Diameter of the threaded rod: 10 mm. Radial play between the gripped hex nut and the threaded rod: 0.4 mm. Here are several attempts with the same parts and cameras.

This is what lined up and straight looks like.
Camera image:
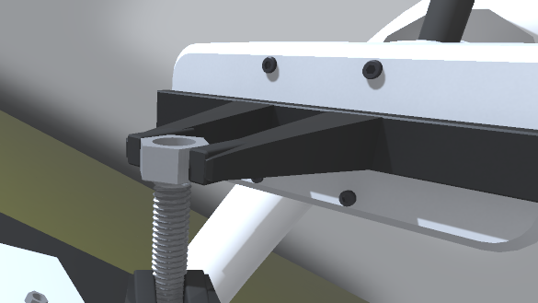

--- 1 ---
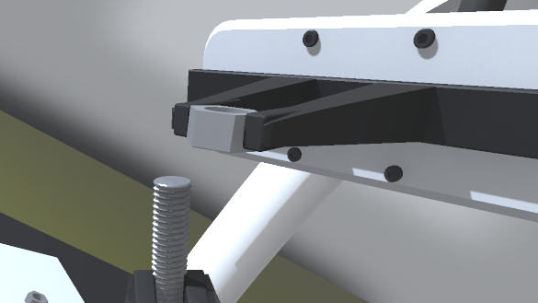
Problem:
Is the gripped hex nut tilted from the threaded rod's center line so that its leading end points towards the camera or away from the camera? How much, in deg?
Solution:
1° towards
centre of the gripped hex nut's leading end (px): [221, 145]
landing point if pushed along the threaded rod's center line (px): [218, 180]

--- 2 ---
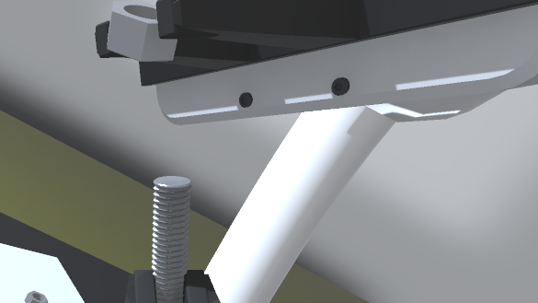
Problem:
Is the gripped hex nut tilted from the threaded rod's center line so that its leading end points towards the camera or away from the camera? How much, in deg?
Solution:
15° away
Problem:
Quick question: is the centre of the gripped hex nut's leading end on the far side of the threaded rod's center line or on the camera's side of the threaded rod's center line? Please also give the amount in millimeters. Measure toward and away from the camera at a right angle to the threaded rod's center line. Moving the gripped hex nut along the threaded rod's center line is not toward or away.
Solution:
8.4 mm to the far side
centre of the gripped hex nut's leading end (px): [139, 49]
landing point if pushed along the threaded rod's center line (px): [138, 171]

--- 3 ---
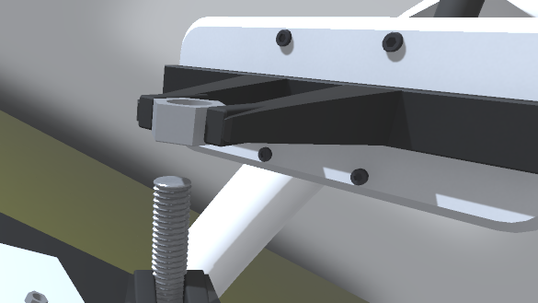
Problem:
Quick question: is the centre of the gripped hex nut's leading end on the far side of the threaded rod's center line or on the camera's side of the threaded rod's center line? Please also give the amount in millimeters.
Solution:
1.2 mm to the camera's side
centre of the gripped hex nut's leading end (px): [185, 138]
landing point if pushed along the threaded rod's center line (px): [183, 182]

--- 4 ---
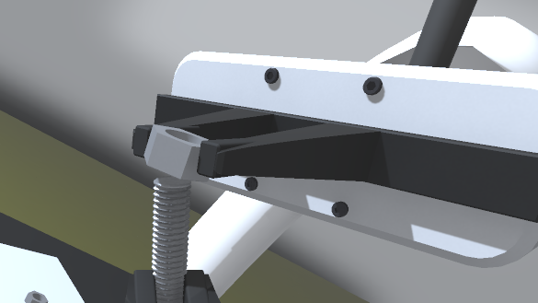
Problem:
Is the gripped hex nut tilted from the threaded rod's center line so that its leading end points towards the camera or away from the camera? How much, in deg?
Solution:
0°
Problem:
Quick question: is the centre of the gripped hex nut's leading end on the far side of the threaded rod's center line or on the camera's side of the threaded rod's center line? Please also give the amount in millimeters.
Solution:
1.9 mm to the far side
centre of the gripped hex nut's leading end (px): [174, 169]
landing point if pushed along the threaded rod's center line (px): [174, 178]

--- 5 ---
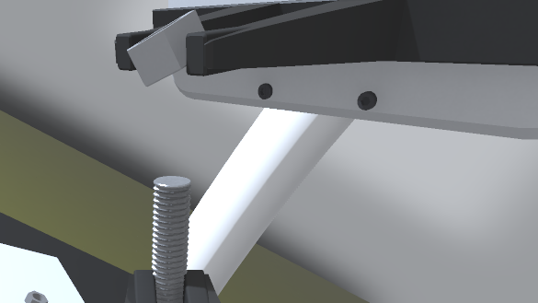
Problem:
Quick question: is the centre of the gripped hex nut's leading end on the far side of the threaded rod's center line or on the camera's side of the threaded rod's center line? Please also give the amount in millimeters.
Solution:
3.8 mm to the camera's side
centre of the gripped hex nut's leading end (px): [176, 67]
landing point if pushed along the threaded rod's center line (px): [172, 184]

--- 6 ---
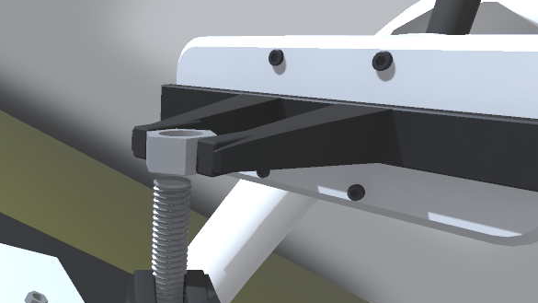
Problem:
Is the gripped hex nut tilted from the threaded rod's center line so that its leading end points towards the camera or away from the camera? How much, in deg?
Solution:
3° towards
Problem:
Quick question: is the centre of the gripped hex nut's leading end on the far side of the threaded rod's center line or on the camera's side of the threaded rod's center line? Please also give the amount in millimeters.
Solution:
1.6 mm to the camera's side
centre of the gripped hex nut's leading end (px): [179, 168]
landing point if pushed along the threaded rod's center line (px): [179, 182]

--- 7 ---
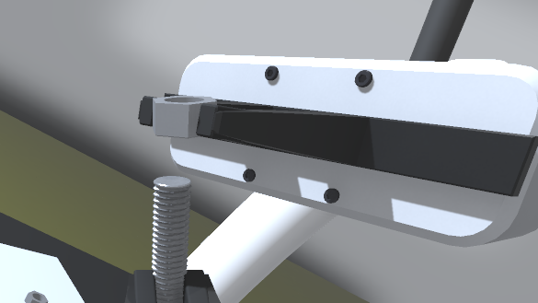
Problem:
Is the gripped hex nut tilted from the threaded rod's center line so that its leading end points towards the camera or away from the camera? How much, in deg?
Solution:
1° away
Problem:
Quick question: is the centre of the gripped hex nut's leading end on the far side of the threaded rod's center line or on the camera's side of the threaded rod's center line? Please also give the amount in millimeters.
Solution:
15.8 mm to the far side
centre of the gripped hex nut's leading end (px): [183, 132]
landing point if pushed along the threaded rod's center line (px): [181, 165]
